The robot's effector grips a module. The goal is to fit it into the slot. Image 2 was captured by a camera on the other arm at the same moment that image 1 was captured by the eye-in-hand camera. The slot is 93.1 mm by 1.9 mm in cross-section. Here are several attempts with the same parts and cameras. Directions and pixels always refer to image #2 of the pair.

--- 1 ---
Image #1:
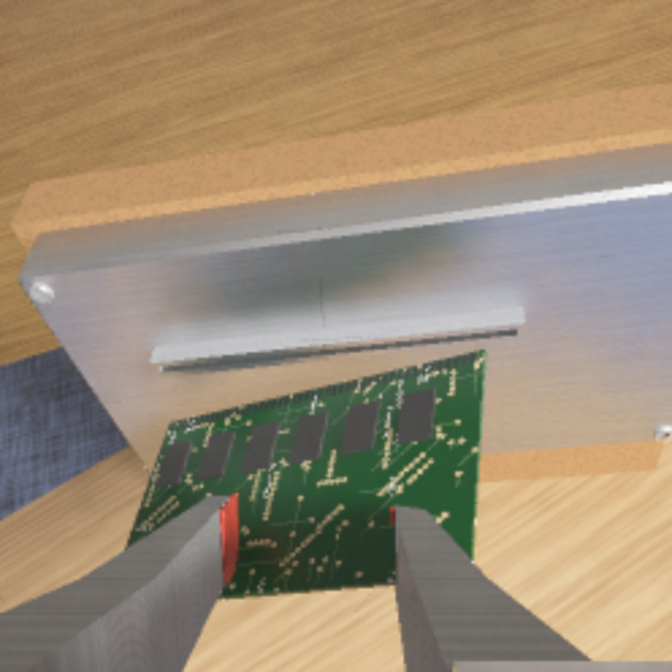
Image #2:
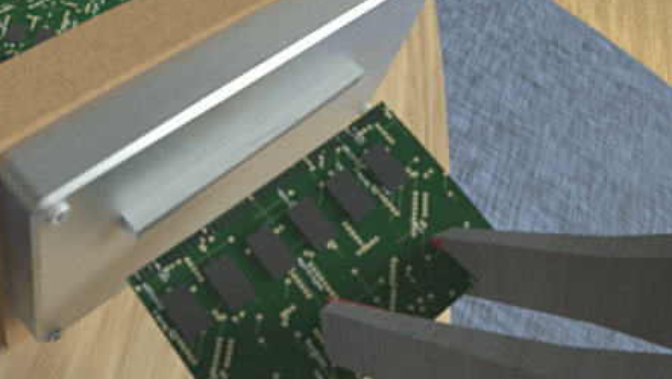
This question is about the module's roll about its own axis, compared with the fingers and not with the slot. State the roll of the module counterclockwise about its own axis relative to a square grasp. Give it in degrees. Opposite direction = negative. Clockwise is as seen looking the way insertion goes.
26
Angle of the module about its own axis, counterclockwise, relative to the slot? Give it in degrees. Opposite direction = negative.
16
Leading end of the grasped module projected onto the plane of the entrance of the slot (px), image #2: [246, 168]

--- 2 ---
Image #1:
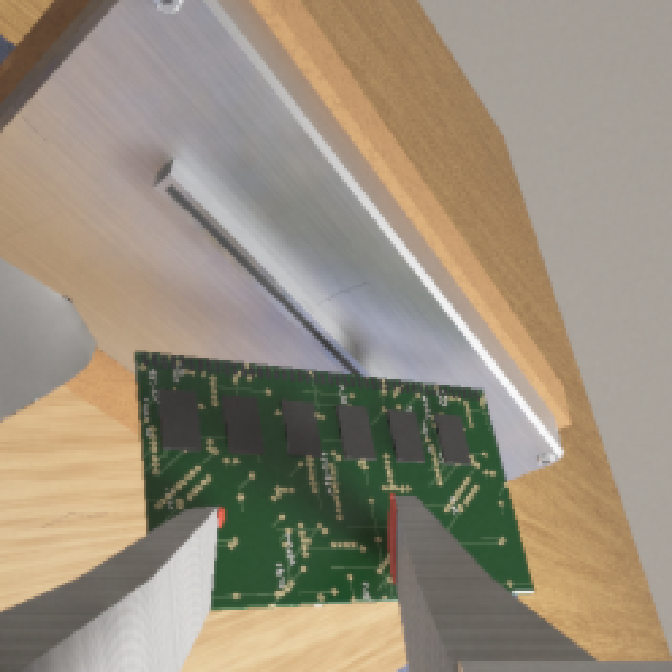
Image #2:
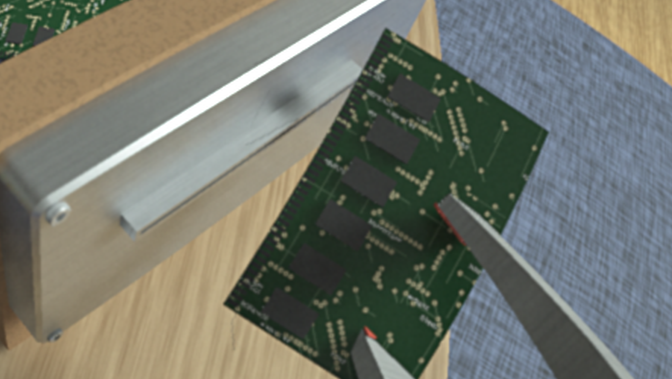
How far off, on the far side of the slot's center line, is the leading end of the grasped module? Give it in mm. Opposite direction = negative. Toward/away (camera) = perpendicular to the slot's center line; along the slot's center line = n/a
2.3
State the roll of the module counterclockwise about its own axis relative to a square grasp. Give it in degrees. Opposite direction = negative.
-25
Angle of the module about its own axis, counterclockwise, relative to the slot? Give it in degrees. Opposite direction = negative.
30
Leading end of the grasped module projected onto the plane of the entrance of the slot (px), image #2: [280, 133]

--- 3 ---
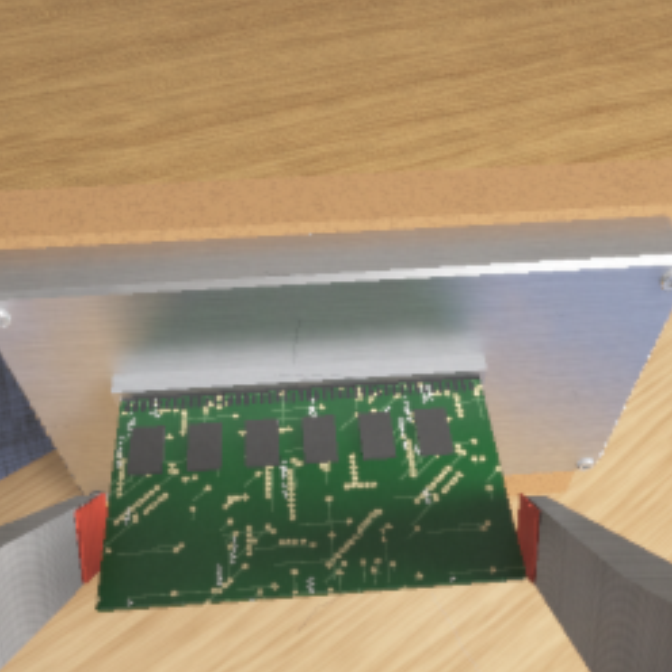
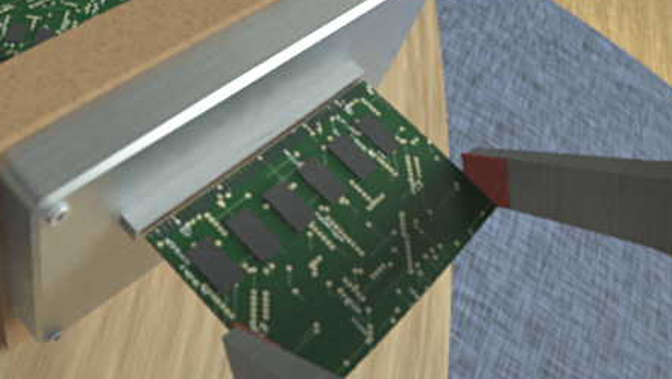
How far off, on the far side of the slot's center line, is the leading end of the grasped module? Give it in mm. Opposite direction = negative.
0.0
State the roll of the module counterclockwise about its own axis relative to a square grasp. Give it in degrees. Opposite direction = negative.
0
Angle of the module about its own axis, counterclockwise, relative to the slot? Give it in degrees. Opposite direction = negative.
0
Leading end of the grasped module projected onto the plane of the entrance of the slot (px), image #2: [266, 145]

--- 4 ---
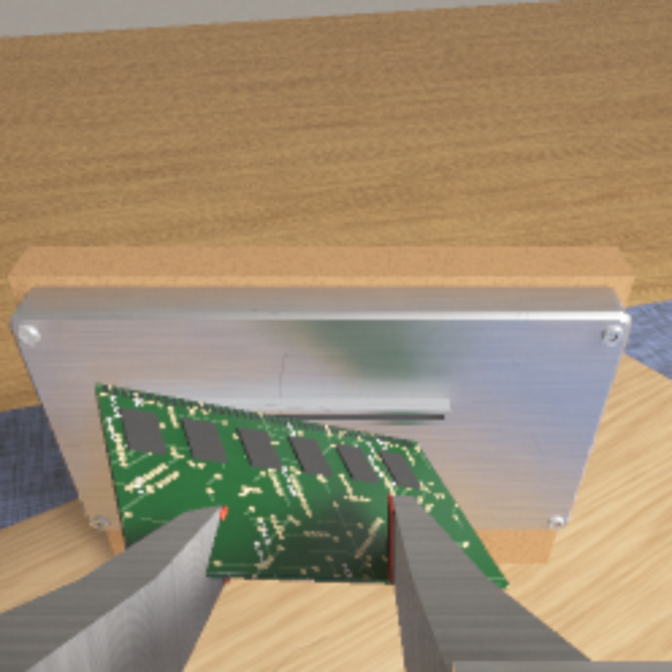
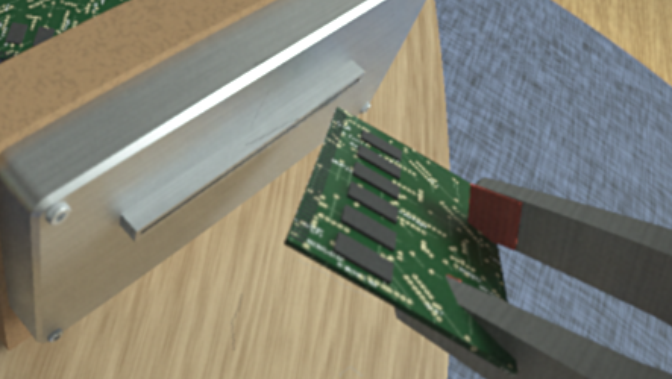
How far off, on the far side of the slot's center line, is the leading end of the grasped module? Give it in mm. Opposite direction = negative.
-8.9
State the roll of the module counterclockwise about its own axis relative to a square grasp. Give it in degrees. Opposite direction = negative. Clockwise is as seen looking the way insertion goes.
-27
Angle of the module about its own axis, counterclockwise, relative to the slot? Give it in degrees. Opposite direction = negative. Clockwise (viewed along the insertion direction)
-27
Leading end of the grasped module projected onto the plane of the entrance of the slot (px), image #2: [277, 120]

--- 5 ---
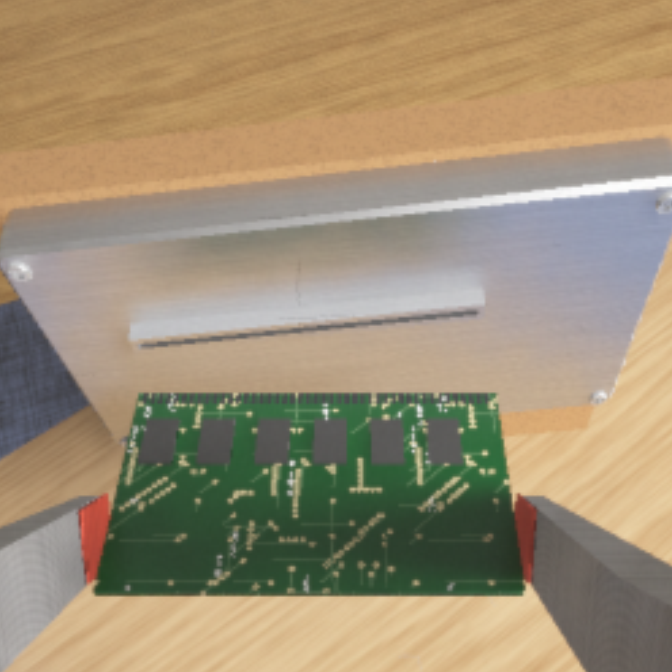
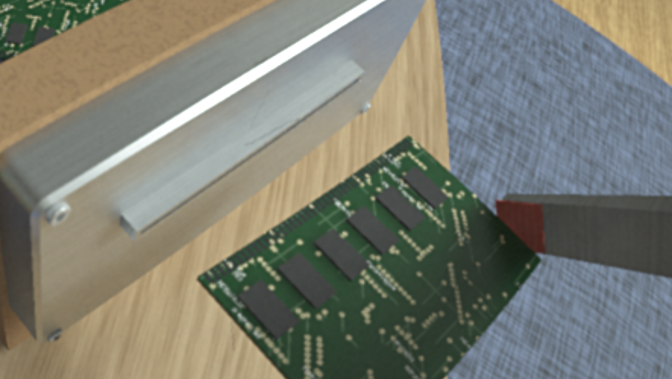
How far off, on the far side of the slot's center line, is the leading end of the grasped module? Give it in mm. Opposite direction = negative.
3.3
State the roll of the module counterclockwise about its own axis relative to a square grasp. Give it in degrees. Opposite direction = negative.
0
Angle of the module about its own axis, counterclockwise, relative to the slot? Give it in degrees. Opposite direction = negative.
-5
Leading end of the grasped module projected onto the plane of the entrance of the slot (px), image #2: [268, 147]
